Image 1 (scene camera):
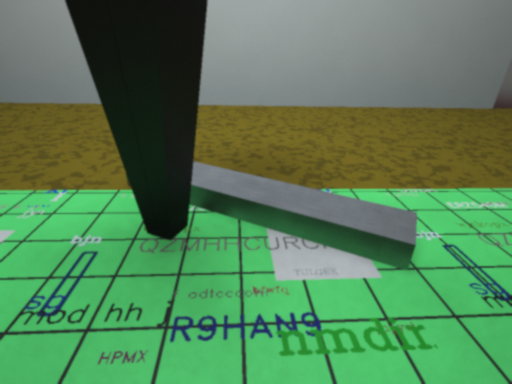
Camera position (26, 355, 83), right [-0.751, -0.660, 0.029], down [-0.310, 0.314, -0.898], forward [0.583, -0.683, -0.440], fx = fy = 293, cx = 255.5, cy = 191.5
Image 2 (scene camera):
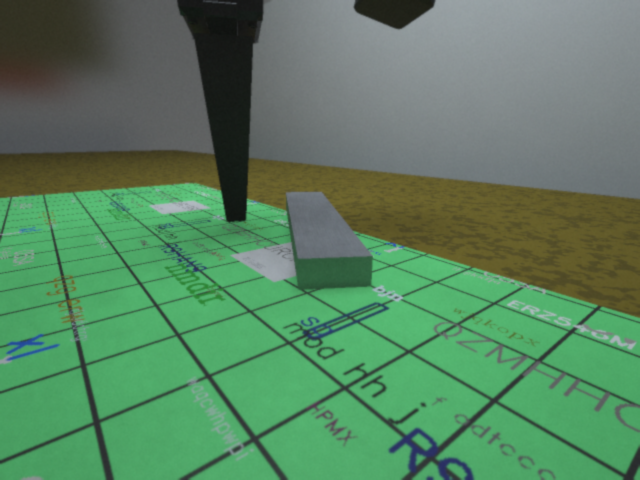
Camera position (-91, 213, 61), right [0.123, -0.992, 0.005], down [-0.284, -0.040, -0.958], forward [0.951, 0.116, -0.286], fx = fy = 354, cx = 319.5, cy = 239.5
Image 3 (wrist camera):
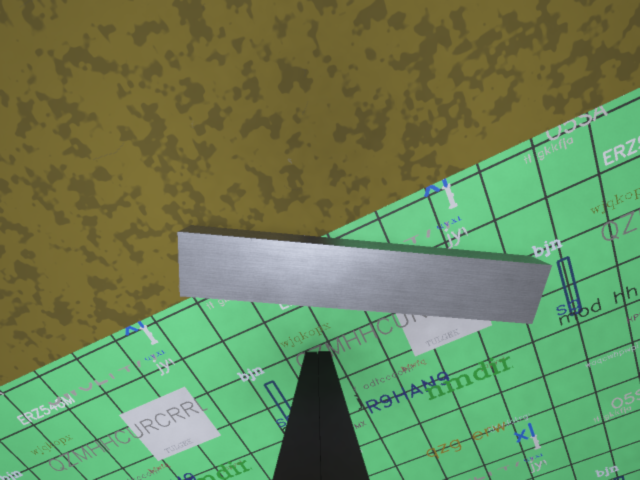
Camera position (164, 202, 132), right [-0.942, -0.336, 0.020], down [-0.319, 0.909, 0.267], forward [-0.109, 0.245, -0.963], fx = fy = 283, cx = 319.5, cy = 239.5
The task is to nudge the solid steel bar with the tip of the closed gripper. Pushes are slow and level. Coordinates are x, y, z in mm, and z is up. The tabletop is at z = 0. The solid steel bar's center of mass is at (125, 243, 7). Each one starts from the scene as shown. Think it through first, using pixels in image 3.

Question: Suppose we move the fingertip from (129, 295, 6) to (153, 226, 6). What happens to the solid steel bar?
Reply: Center of mass: (363, 275)
Path: (317, 359) to (318, 222)
Looking along the push, its line passes 22 mm left of the center of mass.
Pushing on the left turns it clockwise.
Answer: It slides, and turns clockwise by about 30° (seen from above).

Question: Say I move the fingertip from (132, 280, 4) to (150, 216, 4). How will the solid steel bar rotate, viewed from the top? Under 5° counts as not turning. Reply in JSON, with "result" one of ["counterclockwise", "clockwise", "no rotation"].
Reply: Center of mass: (363, 275)
Path: (322, 331) to (333, 203)
Looking along the push, its line passes 17 mm left of the center of mass.
Pushing on the left turns it clockwise.
Answer: {"result": "clockwise"}

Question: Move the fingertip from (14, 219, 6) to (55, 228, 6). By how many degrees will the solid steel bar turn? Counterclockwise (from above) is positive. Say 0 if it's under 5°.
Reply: Center of mass: (363, 275)
Path: (584, 299) to (505, 290)
The line of the push goes through the center of mass.
That leaves almost no lever to turn it.
Answer: 0

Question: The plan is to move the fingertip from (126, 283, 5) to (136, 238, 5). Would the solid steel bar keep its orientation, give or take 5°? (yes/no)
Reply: Center of mass: (363, 275)
Path: (330, 339) to (344, 256)
Looking along the push, its line passes 10 mm left of the center of mass.
Pushing on the left turns it clockwise.
Answer: no

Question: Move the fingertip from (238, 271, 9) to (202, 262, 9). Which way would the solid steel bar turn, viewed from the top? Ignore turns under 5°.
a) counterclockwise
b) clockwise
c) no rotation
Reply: Center of mass: (363, 275)
Path: (108, 255) to (192, 262)
The line of the push goes through the center of mass.
That leaves almost no lever to turn it.
Answer: c
